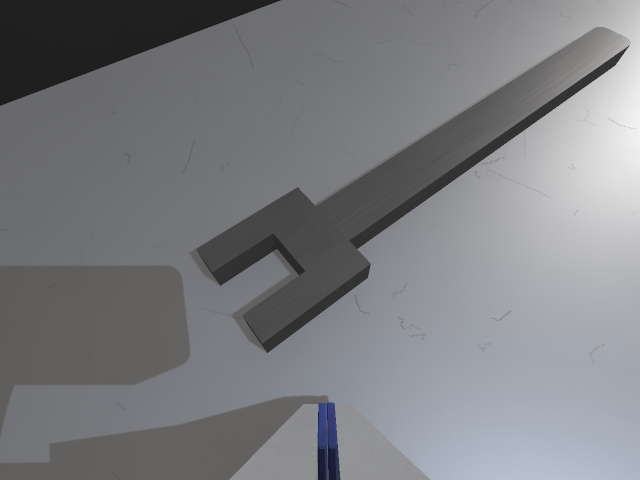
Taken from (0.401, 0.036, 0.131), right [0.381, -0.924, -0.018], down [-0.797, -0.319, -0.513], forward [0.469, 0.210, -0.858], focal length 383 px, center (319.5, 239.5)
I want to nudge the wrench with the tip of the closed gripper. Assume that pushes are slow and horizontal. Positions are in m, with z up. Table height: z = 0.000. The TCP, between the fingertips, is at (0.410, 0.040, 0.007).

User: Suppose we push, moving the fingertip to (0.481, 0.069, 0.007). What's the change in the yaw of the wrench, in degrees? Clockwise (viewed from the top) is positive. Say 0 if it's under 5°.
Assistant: 15

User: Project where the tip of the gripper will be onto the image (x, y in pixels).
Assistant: (327, 214)

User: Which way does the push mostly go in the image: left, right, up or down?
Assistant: up

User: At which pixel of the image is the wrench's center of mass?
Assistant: (443, 156)

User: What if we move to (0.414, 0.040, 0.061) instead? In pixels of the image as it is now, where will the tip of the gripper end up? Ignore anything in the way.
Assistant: (335, 379)
